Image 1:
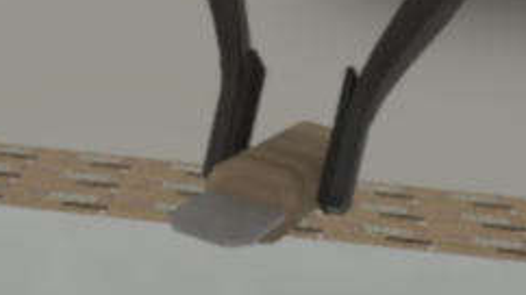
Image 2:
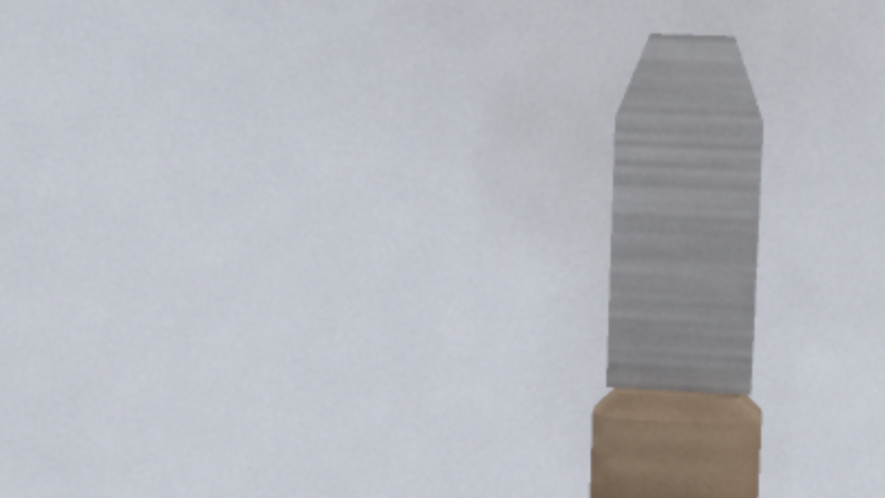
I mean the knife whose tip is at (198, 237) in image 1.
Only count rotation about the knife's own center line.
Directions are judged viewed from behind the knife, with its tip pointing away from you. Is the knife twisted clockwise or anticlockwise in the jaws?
anticlockwise
